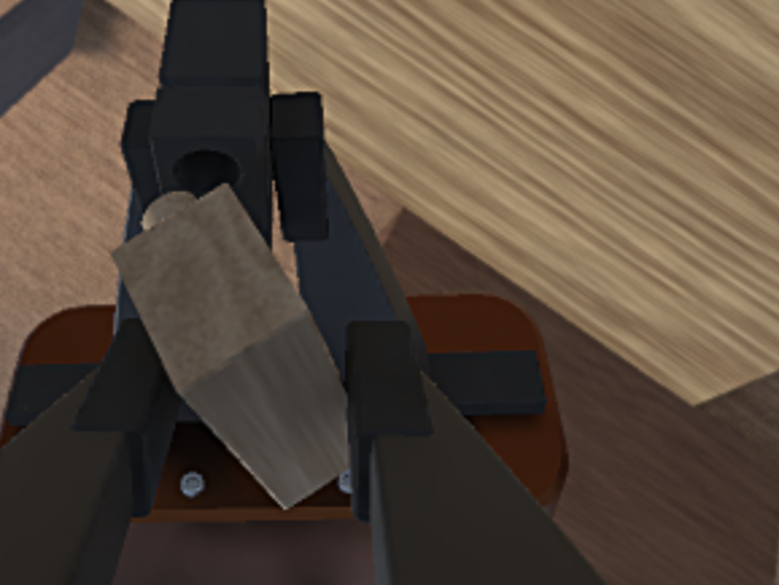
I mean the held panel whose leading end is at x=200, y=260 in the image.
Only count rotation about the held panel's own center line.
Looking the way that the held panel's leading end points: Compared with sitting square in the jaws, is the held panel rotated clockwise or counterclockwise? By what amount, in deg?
Counterclockwise, 14 deg
